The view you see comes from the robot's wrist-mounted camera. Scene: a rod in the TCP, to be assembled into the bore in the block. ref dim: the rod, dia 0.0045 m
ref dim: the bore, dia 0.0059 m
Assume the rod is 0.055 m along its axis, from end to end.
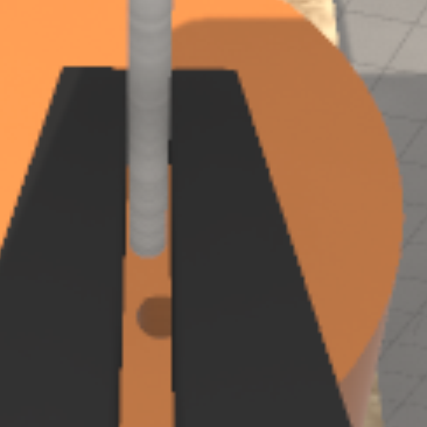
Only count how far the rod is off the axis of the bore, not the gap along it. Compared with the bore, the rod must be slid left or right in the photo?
Right

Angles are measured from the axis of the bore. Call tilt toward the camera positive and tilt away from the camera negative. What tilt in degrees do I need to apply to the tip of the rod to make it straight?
+4°

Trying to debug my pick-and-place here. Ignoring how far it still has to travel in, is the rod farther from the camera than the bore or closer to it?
Farther

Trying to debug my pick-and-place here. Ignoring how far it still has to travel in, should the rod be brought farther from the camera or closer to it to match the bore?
Closer

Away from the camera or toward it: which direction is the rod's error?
Away from the camera.
